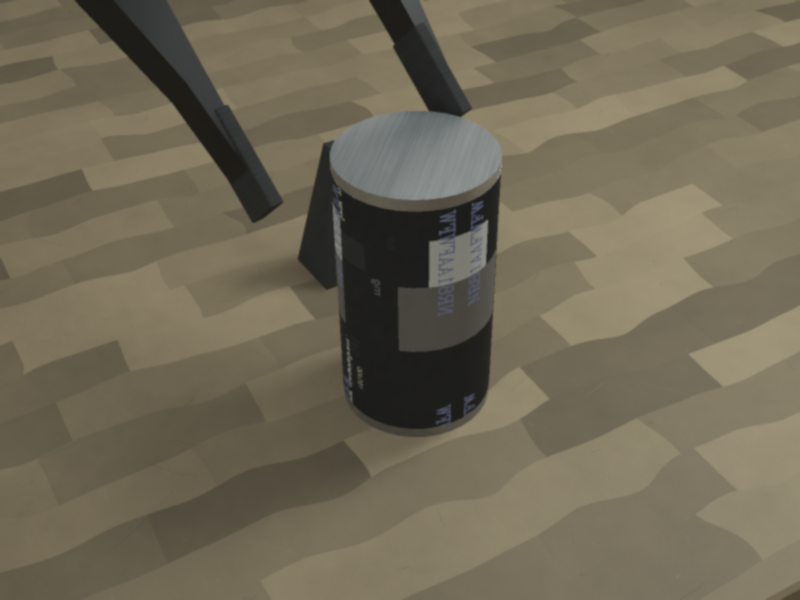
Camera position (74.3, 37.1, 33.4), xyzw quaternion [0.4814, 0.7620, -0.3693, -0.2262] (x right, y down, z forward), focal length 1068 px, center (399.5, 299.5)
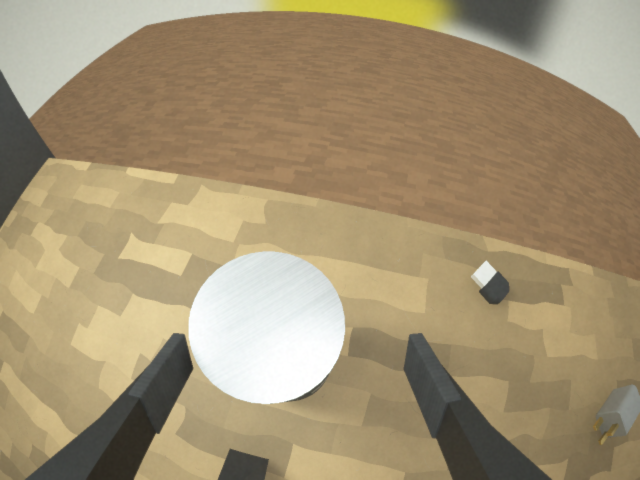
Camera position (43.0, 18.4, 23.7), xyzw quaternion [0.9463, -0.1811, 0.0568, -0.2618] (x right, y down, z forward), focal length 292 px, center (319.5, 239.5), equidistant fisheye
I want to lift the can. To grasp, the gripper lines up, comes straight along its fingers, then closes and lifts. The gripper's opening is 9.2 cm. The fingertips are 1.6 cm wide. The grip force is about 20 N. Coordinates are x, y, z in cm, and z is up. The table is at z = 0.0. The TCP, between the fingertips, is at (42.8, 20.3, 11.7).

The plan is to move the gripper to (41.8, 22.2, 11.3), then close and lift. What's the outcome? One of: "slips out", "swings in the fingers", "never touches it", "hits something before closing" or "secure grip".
secure grip
